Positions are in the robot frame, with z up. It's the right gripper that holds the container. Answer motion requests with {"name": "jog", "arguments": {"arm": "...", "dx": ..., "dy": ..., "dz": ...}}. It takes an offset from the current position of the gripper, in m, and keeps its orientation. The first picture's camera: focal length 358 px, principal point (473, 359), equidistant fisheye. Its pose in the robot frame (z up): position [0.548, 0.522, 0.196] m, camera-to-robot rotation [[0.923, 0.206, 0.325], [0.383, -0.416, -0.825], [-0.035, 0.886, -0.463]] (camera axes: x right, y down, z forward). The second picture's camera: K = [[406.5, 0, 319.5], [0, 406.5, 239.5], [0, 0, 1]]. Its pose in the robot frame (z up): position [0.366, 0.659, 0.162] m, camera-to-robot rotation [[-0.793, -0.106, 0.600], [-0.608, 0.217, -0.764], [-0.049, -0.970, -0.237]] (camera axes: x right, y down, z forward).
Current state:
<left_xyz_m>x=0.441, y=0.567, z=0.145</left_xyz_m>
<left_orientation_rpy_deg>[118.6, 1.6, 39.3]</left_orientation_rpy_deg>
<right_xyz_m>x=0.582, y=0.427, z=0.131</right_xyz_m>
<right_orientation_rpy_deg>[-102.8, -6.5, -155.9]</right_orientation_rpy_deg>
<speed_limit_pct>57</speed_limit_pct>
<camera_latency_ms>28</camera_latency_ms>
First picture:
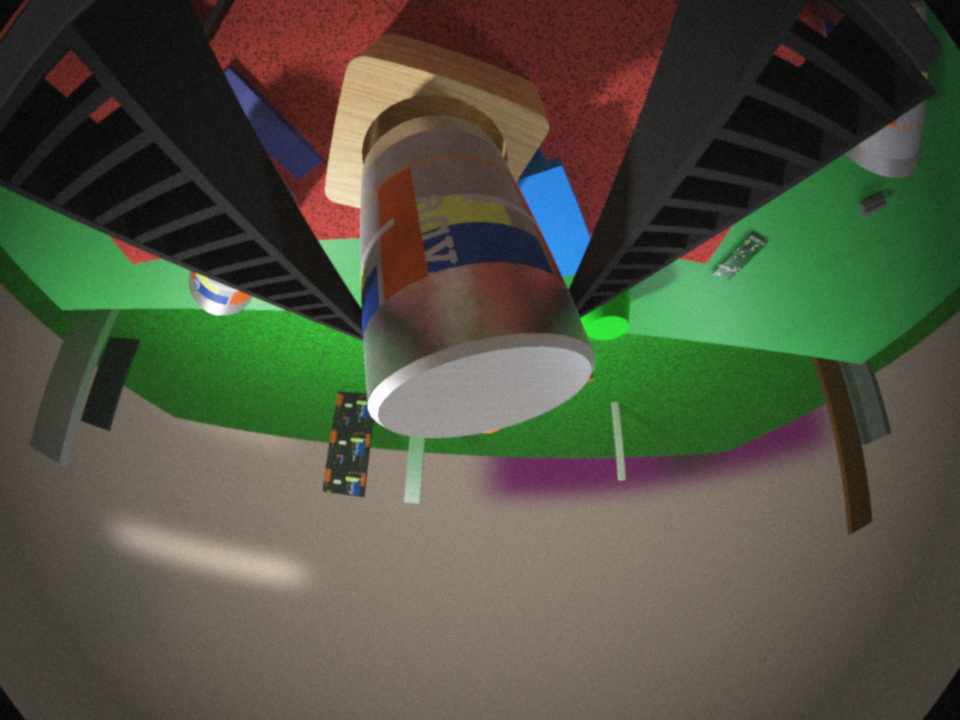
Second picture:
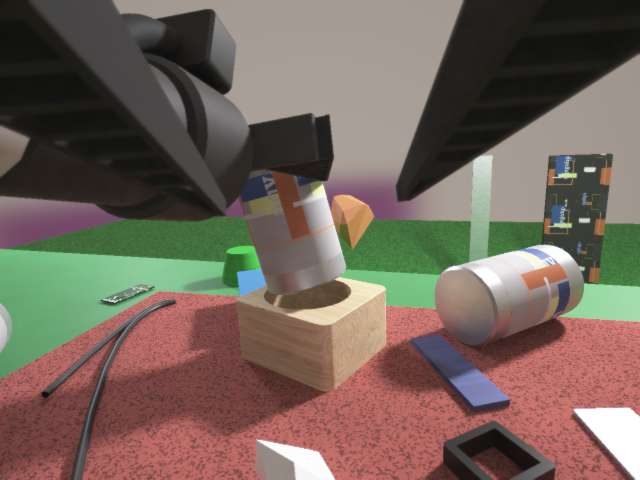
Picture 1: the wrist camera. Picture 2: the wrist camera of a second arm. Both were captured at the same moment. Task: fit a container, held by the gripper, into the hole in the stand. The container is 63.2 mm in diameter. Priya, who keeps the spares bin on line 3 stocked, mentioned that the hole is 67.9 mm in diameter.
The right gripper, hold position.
{"name": "jog", "arguments": {"arm": "right", "dx": 0.000, "dy": 0.000, "dz": 0.000}}
